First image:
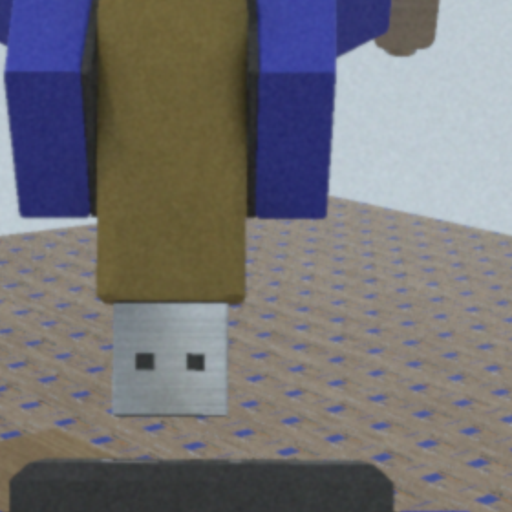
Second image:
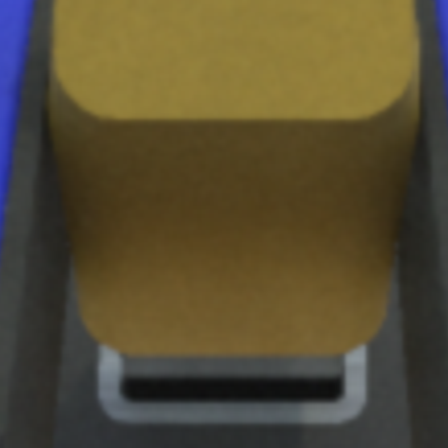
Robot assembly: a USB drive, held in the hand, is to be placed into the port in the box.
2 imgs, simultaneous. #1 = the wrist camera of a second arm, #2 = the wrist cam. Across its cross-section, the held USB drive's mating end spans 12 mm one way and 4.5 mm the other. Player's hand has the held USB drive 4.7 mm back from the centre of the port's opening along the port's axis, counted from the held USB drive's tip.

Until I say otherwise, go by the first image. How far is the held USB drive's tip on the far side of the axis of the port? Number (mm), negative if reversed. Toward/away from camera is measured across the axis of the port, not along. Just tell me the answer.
0.0
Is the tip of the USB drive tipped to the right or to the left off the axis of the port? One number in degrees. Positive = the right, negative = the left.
0
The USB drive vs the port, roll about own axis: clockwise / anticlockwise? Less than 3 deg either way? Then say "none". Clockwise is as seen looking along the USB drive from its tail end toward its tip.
none
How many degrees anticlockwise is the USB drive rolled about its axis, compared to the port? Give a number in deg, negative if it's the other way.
0
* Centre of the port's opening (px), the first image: (170,460)
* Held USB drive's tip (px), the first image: (170,416)
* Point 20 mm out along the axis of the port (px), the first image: (171,271)
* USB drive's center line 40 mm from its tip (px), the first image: (173,36)
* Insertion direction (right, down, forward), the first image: [-0.01, 1.00, 0.01]
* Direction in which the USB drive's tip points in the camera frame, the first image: [-0.01, 1.00, 0.01]
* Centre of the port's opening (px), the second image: (232,357)
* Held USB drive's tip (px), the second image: (232,335)
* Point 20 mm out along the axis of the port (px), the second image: (233,254)
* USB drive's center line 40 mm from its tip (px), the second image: (234,90)
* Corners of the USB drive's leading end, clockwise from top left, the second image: (123,294), (342,295), (343,376), (121,376)
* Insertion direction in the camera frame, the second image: [-0.02, 0.45, 0.89]
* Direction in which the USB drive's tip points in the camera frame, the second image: [-0.02, 0.45, 0.89]
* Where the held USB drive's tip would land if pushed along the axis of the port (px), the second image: (232,357)
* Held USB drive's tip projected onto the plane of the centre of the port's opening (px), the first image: (170,460)
